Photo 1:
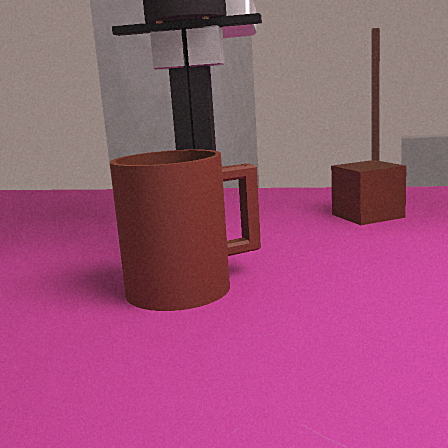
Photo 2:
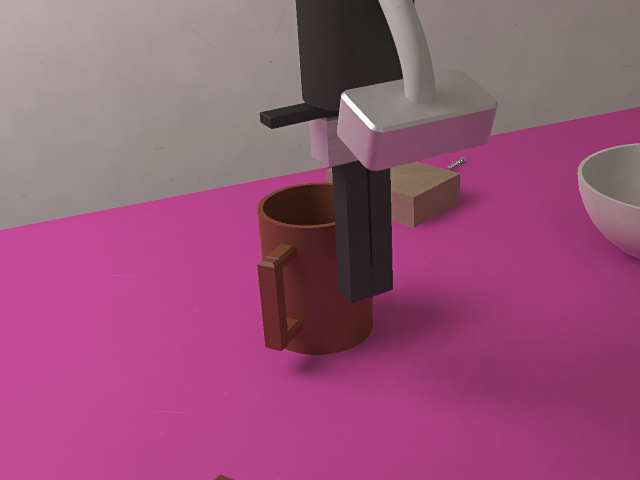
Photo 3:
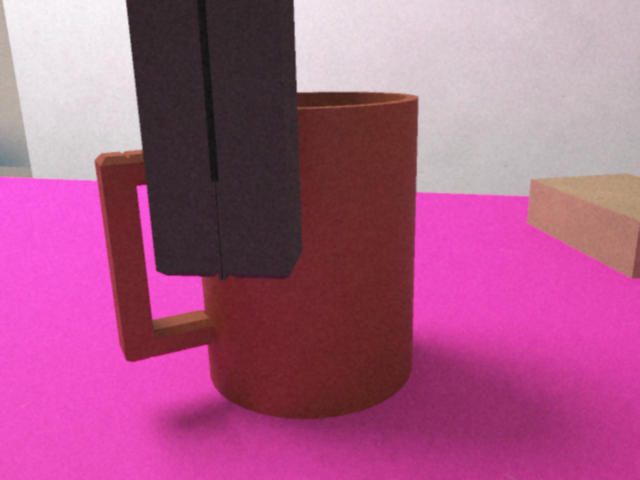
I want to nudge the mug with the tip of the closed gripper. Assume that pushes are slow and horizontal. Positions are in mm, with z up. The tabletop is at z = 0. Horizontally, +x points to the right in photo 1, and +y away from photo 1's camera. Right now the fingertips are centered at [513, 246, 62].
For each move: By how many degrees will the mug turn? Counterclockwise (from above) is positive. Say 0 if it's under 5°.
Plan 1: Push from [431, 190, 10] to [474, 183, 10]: 0
